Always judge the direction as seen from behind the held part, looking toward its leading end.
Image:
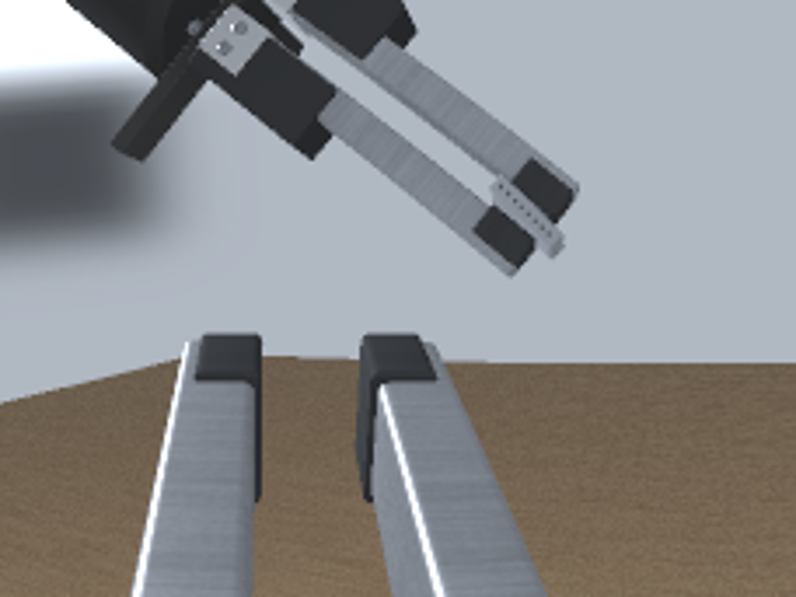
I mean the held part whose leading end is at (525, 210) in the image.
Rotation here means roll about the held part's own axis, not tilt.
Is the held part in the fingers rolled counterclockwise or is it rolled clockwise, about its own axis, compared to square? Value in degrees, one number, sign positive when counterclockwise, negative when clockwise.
6
